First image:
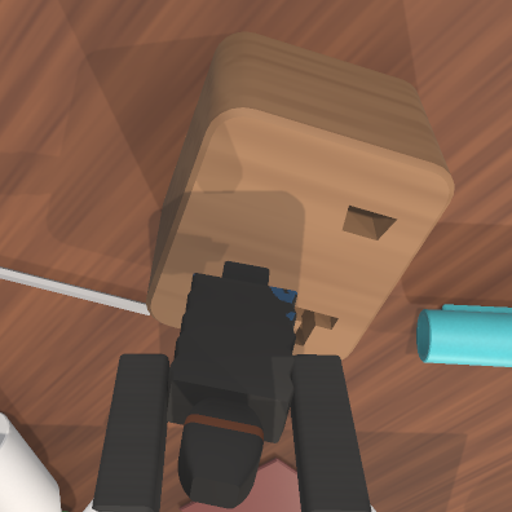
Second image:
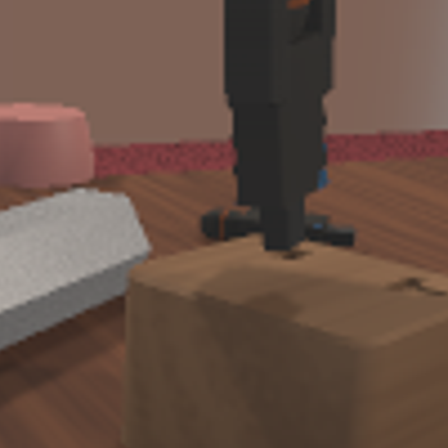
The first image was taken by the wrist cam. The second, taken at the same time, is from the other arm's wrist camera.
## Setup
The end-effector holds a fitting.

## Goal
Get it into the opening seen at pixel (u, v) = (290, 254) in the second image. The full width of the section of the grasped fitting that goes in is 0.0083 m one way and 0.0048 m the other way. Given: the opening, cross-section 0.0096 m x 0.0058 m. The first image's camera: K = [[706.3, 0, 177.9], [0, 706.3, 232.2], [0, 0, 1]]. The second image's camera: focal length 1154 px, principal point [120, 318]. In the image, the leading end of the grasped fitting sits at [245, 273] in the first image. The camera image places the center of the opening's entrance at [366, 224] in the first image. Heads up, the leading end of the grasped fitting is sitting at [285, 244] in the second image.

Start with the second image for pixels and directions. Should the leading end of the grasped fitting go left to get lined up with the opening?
No
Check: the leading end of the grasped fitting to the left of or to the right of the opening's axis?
Left
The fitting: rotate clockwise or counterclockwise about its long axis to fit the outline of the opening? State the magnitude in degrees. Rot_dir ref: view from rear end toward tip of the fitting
10.7 degrees clockwise
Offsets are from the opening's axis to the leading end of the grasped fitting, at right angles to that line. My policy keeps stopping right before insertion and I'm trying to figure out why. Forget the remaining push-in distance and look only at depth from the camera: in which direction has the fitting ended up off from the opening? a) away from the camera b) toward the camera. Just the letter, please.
b
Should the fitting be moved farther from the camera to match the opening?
Yes
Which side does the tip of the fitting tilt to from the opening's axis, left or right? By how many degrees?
6.8 degrees right
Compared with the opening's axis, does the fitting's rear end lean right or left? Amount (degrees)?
6.8 degrees left
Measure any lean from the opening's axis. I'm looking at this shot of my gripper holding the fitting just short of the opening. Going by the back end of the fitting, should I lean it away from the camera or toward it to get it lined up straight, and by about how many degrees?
Away from the camera, 2.3°
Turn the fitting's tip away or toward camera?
toward
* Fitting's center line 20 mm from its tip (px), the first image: [235, 343]
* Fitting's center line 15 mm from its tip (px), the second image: [281, 161]
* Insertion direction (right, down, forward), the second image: [-0.03, 0.95, 0.32]
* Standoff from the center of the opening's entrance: 8 mm
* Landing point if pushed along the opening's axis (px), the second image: [282, 287]
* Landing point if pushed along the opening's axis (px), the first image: [245, 247]
